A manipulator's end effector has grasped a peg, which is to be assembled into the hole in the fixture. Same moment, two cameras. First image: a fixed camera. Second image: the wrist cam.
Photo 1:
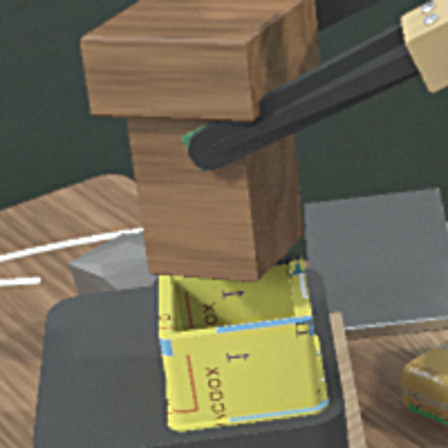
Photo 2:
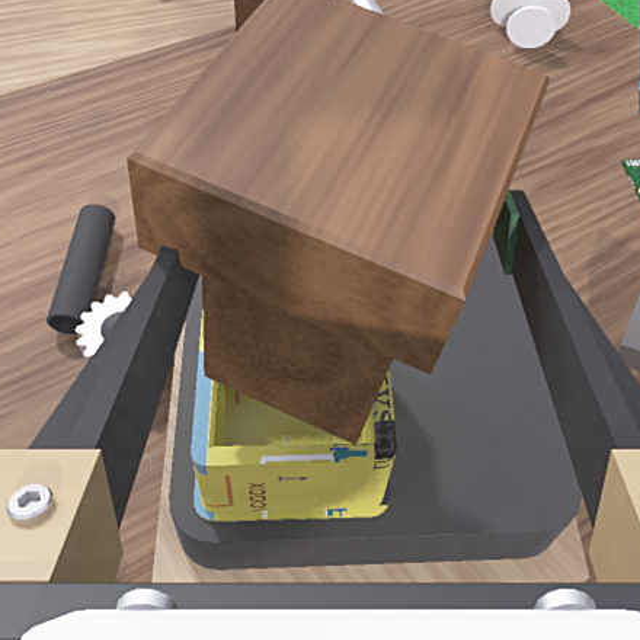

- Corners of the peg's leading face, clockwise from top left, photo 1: [152, 274], [199, 231], [300, 238], [256, 282]
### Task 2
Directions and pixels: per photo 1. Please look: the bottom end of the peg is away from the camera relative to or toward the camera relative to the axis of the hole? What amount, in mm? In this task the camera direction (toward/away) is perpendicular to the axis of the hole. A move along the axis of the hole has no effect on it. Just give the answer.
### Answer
Away, 4 mm
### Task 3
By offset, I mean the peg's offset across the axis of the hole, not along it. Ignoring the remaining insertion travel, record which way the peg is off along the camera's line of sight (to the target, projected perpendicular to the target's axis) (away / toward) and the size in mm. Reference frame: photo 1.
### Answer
Away, 4 mm
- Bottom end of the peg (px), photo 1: [227, 256]
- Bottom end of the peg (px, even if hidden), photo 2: [313, 345]
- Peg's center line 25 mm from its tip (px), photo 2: [324, 288]
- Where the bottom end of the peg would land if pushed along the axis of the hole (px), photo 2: [311, 370]
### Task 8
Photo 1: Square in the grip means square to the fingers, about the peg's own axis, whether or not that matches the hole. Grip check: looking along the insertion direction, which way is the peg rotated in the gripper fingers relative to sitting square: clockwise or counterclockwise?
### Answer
Clockwise
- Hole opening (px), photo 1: [232, 295]
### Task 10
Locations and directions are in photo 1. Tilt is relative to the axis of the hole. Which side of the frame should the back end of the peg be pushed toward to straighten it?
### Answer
Left
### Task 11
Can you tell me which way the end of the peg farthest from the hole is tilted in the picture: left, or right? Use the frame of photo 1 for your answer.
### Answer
Right
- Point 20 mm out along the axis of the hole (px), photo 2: [296, 328]
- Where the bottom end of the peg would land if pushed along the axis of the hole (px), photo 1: [232, 289]
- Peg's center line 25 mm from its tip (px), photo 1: [218, 181]
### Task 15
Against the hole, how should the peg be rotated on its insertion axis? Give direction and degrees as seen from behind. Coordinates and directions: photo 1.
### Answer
Anticlockwise 25°
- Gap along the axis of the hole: 12 mm
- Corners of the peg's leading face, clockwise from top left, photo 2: [278, 262], [407, 317], [353, 442], [209, 376]
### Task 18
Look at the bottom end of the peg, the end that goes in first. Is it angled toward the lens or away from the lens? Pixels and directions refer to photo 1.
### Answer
toward
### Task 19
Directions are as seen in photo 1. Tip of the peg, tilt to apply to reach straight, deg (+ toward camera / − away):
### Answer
-4°
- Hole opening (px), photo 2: [294, 370]
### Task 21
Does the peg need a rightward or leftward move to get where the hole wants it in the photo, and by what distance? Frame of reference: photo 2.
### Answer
Leftward, 4 mm
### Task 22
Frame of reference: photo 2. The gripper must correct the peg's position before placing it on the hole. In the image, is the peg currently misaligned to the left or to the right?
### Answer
To the right
